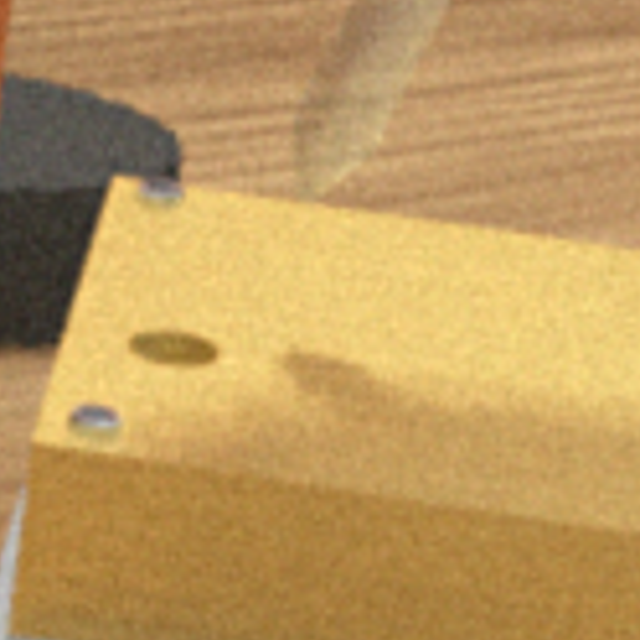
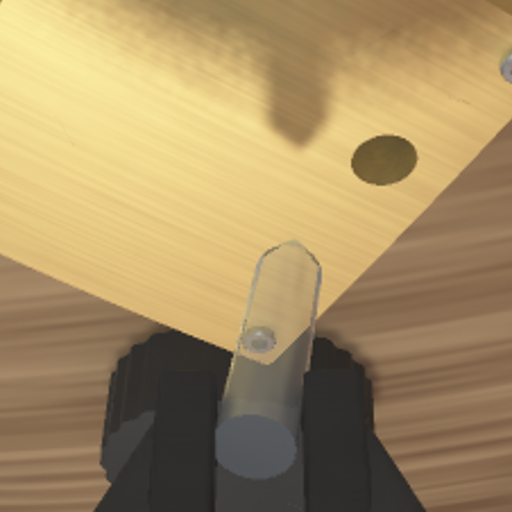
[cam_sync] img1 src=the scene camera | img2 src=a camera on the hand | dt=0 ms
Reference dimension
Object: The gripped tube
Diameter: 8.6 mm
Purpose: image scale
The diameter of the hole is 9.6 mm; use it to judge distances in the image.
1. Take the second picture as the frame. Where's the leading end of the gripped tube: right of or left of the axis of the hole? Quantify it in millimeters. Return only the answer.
left, 13.7 mm
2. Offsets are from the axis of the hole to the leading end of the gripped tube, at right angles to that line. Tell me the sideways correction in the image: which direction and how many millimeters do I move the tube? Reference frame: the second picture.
Right, 13.7 mm
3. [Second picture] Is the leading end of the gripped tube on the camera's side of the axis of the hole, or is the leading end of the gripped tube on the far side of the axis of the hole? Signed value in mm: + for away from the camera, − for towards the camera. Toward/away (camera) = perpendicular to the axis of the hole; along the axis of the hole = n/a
0.0
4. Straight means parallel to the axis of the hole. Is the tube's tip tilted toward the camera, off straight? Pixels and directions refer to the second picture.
No.
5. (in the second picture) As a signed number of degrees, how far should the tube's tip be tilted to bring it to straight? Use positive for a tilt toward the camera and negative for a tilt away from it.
+17°
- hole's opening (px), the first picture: (173, 348)
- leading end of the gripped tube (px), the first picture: (303, 195)
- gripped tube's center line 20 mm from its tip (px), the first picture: (383, 32)
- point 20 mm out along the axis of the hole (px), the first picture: (200, 163)
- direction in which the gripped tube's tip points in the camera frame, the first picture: [-0.28, 0.73, 0.62]
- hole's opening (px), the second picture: (384, 160)
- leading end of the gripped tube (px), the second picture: (294, 245)
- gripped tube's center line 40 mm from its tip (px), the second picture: (258, 427)
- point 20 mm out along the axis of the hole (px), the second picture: (401, 259)
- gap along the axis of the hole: 14.9 mm
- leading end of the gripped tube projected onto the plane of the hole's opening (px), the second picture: (289, 172)
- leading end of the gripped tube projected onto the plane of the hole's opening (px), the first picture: (282, 331)
